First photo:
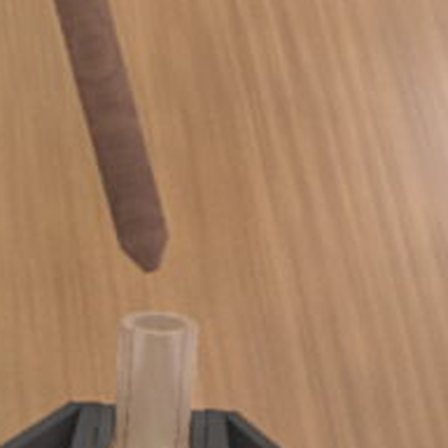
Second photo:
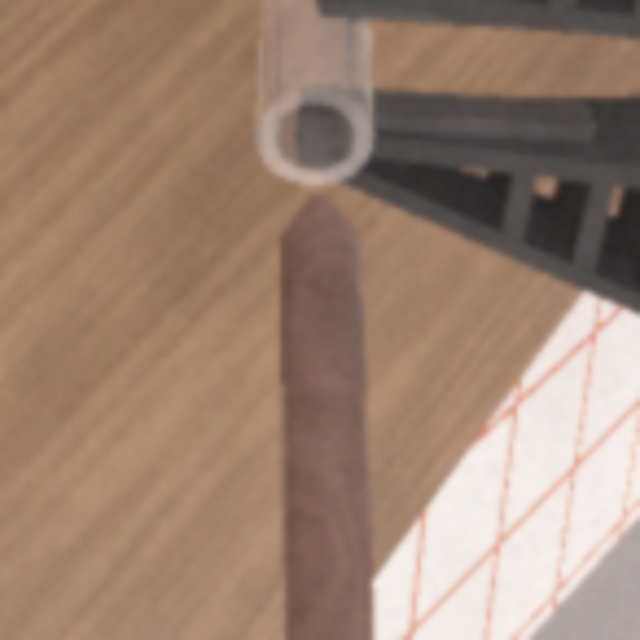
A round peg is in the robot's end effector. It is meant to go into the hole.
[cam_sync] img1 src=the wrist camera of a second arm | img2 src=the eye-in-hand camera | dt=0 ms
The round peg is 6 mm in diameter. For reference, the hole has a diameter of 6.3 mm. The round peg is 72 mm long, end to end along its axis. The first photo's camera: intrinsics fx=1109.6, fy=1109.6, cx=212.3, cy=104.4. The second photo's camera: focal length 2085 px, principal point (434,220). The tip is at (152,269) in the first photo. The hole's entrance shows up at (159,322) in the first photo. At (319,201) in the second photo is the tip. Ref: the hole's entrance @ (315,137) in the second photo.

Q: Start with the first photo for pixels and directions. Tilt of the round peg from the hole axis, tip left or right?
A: Right
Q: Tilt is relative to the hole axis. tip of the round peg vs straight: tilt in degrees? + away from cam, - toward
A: +3°
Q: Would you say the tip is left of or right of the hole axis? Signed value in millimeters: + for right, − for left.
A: -1
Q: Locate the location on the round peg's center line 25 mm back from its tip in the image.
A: (97,63)
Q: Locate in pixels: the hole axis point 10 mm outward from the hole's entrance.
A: (165,239)
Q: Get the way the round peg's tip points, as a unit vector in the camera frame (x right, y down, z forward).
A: [0.24, 0.96, 0.15]
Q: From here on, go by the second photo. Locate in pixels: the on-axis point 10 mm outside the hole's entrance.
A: (315,215)
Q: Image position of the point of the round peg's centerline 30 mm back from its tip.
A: (328,567)
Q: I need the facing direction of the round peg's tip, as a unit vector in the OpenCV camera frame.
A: [-0.05, -0.83, 0.56]
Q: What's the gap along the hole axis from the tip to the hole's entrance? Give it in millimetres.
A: 6 mm
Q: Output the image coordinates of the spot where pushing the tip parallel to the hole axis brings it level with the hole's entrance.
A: (318,151)
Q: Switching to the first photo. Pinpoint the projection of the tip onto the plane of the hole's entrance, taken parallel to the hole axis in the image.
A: (148,323)
